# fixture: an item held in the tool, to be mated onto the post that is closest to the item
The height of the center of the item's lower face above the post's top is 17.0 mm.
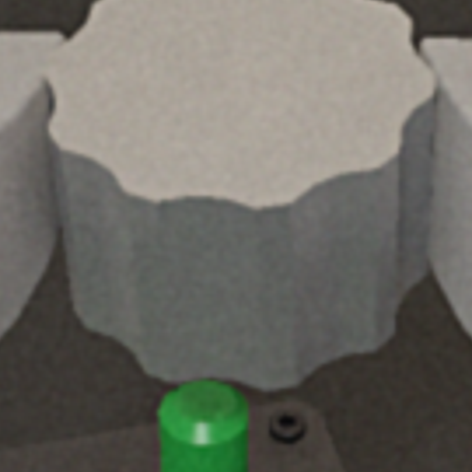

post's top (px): (204, 401)
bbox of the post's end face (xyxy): [173, 380, 235, 423]
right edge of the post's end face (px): (235, 401)
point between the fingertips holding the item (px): (242, 120)
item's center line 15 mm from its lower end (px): (239, 124)
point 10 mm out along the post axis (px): (204, 320)
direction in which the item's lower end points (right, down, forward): [0.04, 0.81, 0.58]
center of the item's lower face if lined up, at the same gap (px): (204, 261)
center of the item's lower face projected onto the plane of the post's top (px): (244, 389)
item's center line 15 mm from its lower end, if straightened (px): (248, 113)
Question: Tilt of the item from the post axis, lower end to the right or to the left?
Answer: right
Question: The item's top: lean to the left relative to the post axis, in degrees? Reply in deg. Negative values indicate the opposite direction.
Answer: +3
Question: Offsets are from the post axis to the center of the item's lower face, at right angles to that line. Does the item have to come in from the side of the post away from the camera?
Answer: Yes
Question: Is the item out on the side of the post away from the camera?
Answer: Yes
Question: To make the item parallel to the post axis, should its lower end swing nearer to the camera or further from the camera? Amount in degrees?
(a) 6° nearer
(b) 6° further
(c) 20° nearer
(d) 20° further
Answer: a
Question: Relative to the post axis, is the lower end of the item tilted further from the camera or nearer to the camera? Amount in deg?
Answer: 6° further
